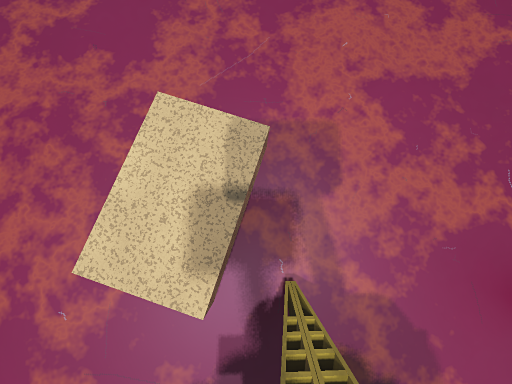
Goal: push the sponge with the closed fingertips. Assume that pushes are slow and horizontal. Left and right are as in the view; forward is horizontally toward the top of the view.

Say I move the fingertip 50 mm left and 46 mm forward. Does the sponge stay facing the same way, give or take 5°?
Yes.
